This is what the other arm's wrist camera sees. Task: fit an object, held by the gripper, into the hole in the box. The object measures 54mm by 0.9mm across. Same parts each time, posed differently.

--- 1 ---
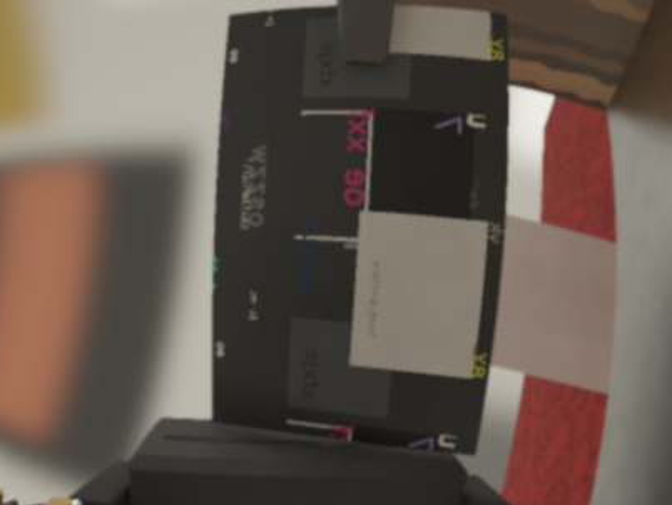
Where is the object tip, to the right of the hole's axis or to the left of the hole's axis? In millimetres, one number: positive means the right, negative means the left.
7

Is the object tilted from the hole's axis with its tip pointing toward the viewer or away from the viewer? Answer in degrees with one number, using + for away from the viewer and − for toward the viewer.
0

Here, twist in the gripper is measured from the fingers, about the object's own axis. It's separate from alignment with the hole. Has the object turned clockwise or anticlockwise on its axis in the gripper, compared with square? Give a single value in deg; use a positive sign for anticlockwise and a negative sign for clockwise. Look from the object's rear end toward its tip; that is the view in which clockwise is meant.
-12

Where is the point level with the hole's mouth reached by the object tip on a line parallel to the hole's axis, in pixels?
(339, 444)

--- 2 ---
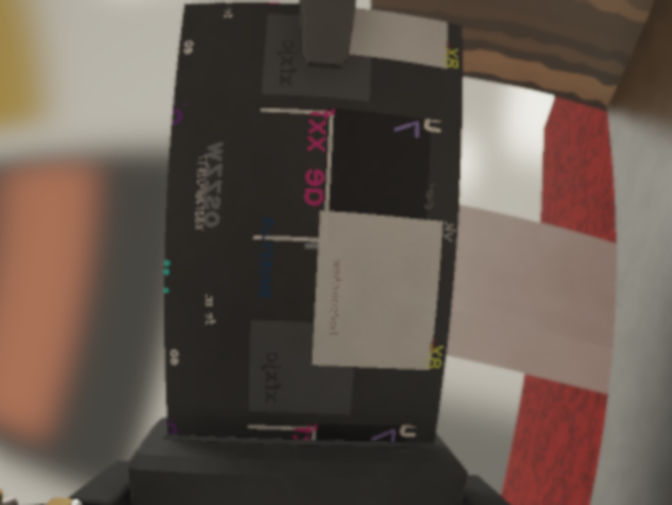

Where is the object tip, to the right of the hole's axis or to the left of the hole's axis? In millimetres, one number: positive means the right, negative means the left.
0

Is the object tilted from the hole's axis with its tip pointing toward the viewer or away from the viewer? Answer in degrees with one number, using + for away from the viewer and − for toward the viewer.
0

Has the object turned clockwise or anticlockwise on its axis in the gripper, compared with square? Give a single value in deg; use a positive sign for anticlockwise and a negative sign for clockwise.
0

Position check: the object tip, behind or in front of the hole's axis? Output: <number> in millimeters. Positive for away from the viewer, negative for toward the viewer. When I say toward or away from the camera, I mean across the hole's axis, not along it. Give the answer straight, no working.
0

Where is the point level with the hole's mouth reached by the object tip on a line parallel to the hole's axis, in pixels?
(302, 442)

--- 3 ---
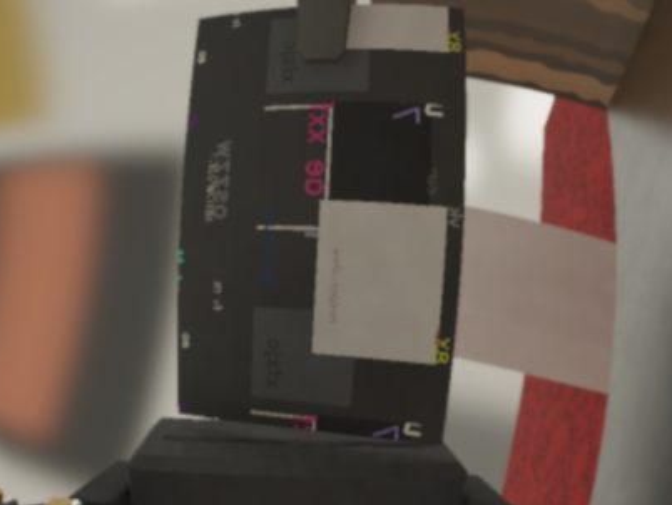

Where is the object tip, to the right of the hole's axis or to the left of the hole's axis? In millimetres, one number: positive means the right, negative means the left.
0

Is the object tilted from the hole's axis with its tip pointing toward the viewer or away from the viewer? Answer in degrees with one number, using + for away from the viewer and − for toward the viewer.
-2

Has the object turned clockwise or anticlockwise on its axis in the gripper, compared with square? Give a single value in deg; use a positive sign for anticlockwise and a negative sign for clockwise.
0

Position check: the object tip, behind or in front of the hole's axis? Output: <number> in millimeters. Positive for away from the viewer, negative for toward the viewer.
0

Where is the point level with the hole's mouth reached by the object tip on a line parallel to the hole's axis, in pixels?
(303, 442)

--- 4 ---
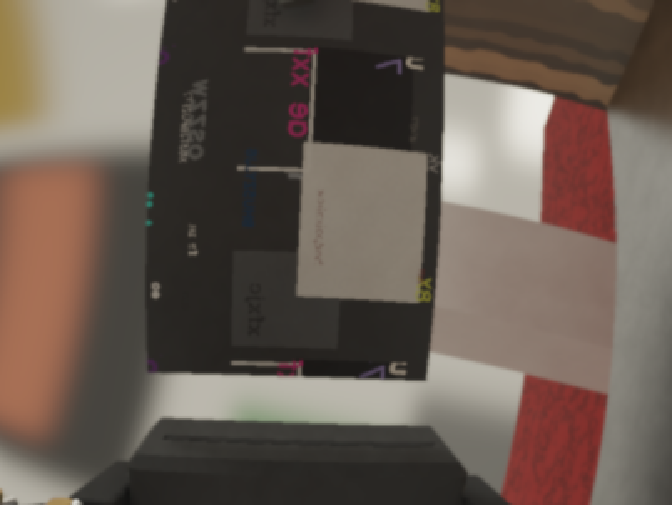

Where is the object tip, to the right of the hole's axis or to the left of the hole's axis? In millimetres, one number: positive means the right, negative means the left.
-3

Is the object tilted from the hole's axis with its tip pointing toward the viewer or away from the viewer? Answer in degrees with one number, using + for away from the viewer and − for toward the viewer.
0

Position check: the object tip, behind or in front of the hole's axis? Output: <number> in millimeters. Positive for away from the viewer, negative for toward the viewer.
0

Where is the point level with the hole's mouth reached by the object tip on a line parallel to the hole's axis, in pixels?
(285, 442)

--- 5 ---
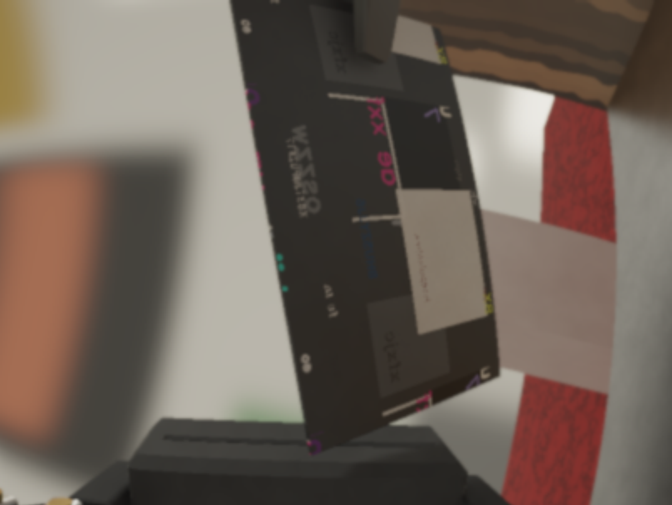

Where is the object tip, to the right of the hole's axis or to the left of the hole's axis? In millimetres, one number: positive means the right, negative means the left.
23

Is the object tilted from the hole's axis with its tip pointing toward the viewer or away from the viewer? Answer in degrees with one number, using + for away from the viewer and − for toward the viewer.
-1

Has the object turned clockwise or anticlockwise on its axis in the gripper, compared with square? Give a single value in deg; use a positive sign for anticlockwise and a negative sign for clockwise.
-10

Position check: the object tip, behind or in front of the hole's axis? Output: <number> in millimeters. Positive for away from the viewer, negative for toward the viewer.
5

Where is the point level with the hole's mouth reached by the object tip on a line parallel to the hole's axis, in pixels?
(417, 443)

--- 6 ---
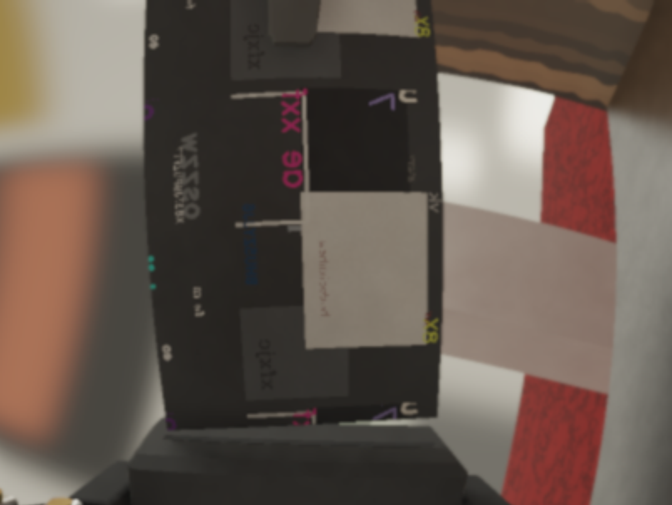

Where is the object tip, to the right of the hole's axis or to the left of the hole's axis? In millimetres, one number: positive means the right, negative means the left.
0

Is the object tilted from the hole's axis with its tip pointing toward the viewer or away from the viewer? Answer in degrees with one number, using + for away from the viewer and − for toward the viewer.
2

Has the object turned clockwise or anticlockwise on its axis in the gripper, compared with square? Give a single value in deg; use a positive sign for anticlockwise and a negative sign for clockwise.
0

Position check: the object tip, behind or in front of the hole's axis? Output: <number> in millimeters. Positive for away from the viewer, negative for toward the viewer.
0

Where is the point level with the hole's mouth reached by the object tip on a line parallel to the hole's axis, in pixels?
(302, 442)

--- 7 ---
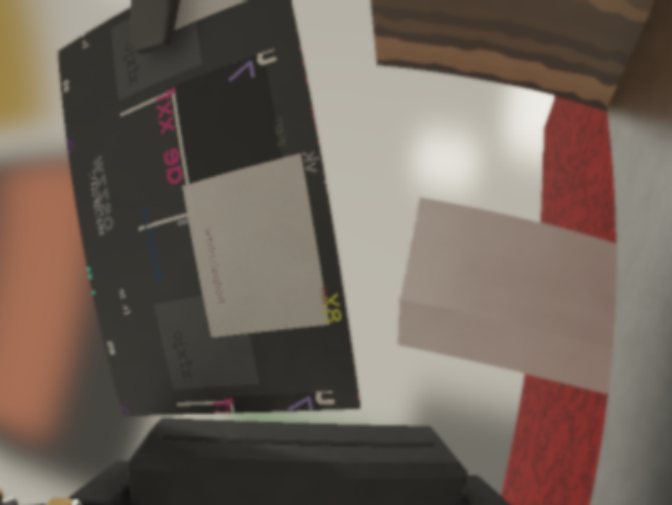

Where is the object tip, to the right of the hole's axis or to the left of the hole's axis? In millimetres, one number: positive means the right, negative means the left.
-15

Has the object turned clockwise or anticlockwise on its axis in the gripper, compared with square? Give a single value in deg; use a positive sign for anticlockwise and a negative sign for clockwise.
0

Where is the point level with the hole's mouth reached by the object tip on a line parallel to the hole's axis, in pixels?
(225, 439)

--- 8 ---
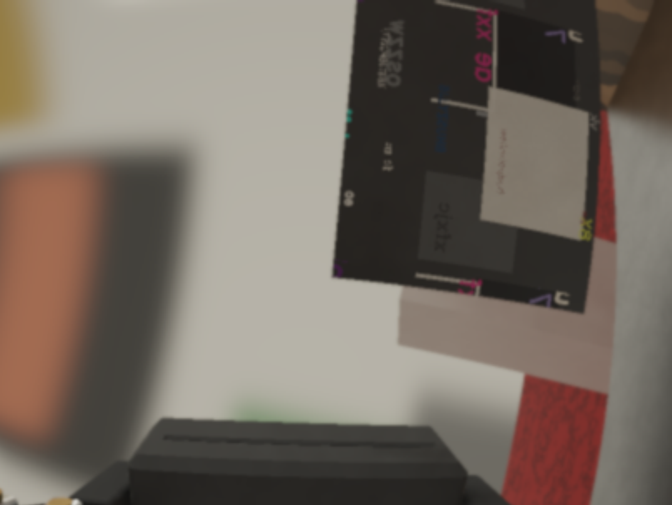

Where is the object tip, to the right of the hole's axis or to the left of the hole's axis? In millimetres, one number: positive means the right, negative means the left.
30

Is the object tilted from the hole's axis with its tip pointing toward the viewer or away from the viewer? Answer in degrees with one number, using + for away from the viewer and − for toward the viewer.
-1

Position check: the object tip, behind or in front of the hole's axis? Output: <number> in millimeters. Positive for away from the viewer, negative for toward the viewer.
9

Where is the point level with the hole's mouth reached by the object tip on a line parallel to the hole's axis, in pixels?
(447, 441)
